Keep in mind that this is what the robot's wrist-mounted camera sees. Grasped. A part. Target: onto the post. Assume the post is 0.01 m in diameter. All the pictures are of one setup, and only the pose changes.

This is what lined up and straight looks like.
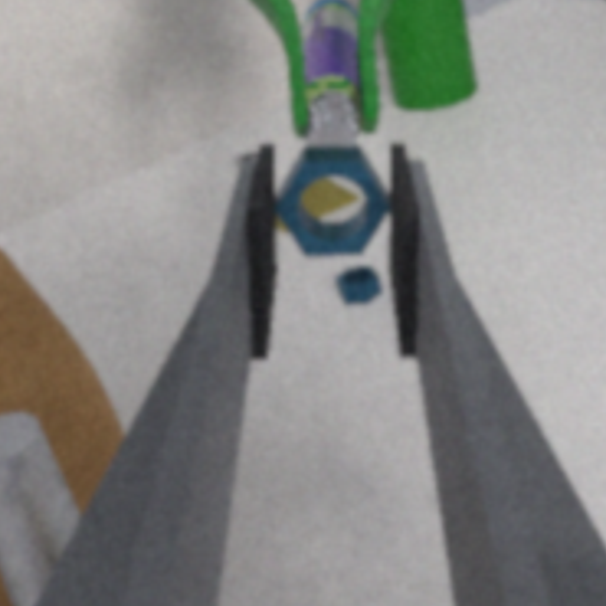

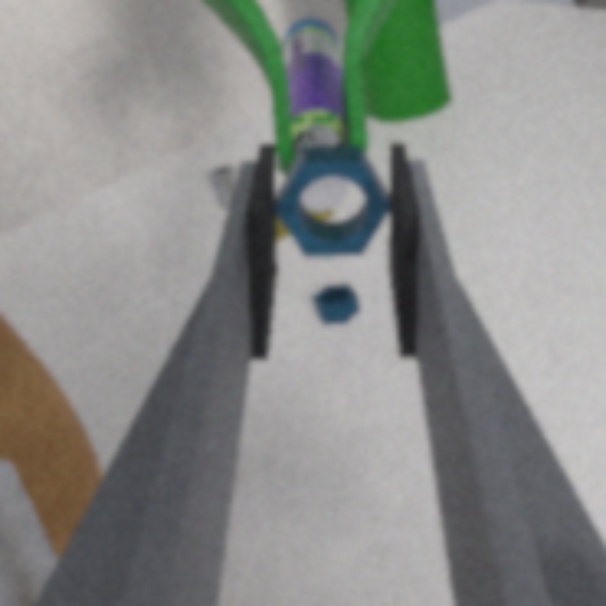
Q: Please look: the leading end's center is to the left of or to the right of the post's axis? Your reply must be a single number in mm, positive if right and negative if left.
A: +2
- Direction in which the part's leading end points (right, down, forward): [0.01, -0.32, 0.95]
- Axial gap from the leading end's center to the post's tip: 15 mm

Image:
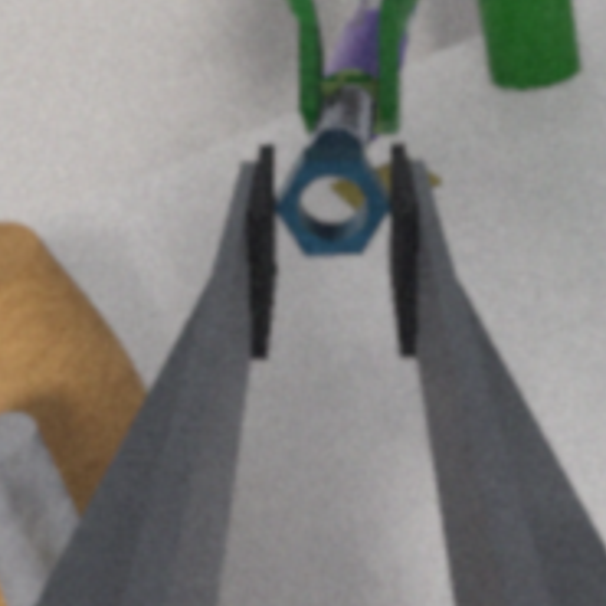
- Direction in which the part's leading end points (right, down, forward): [0.01, -0.32, 0.95]
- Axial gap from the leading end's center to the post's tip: 2 mm

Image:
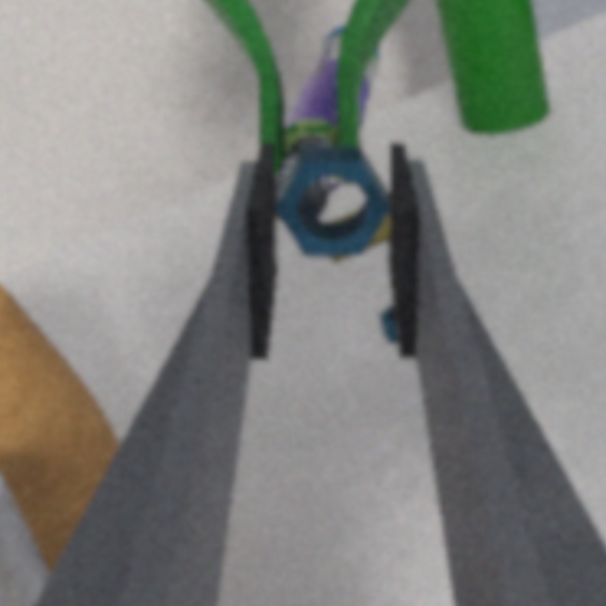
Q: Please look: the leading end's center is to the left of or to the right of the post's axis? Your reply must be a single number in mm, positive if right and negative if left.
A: +5
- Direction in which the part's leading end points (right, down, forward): [0.01, -0.32, 0.95]
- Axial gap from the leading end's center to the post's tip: 1 mm

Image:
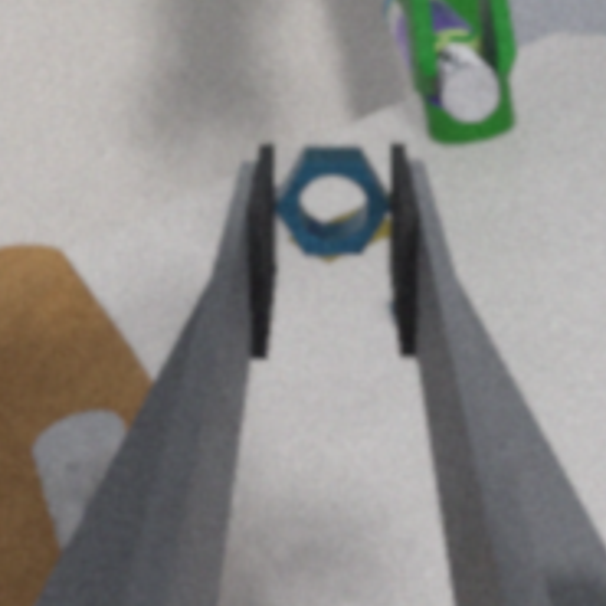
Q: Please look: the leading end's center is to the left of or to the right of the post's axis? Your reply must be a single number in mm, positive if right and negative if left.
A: -23
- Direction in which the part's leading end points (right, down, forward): [0.01, -0.32, 0.95]
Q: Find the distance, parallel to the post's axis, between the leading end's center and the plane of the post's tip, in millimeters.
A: Can't tell exactly from nearly end-on: probably 2 to 21 mm. A look from the side would help.

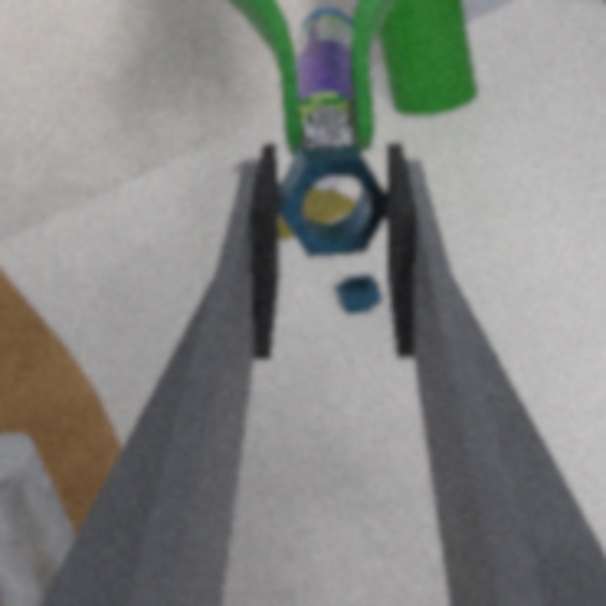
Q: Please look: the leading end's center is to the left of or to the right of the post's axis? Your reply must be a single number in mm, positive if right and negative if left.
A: 0
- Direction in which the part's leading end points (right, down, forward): [-0.17, -0.30, 0.94]
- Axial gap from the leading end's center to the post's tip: 20 mm

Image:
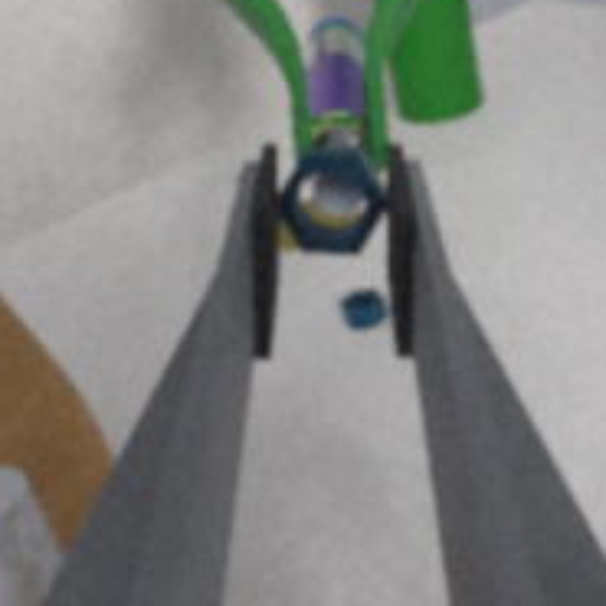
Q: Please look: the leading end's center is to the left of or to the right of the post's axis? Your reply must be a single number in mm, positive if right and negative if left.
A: -1
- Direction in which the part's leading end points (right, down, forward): [0.08, -0.19, 0.98]
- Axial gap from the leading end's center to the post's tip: 7 mm

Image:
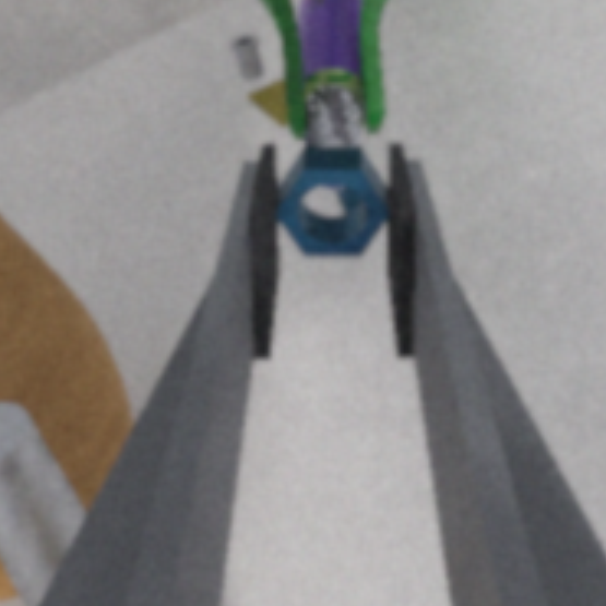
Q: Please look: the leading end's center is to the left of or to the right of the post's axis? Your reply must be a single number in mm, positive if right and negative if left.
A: 0
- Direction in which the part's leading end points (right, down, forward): [0.01, -0.48, 0.88]
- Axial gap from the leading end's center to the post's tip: 7 mm
